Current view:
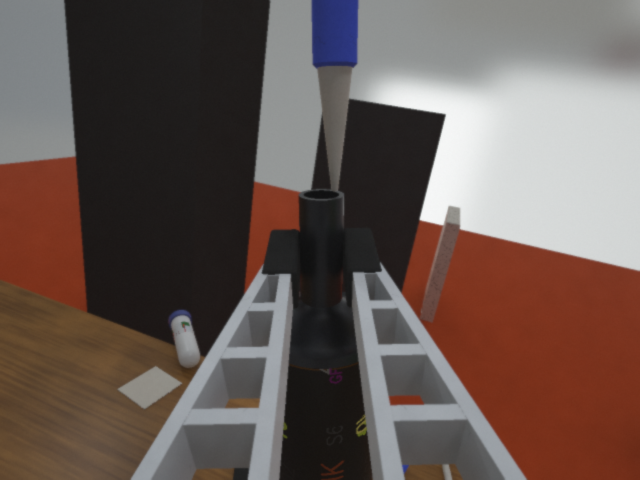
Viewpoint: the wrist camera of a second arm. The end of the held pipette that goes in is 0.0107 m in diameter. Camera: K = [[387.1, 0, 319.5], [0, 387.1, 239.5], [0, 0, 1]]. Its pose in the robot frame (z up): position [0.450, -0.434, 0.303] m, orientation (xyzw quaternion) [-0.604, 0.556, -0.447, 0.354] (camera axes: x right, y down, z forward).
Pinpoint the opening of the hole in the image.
(321,194)
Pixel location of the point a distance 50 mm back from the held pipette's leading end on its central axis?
(334,20)
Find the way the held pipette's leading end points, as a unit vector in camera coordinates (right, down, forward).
[0.01, 0.95, 0.31]
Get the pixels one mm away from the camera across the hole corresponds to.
0.8
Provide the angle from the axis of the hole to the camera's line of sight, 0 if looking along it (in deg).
76°
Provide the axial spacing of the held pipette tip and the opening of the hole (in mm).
0.9 mm
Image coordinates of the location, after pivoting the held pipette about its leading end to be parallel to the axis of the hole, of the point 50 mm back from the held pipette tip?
(336,18)
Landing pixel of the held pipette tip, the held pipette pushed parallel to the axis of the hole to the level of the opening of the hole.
(334,193)
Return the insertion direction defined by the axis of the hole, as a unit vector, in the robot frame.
[0.00, -0.15, -0.99]
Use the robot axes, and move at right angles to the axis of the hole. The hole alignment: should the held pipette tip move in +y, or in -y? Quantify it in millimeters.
+y, 4.4 mm
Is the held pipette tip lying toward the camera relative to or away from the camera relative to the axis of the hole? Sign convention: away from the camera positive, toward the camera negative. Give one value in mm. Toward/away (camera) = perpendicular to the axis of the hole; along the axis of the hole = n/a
1.5
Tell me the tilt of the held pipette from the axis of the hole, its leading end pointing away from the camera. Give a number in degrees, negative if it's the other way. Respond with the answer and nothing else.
-3
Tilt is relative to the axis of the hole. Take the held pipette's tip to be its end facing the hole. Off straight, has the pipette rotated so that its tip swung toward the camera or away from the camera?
Toward the camera
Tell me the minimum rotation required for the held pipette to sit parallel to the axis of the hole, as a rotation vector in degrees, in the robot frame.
[1, -3, 0]
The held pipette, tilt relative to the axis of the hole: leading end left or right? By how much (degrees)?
right, 1°
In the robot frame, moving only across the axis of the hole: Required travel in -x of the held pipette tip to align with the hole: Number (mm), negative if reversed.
1.3
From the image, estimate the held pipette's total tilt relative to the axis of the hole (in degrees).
3°
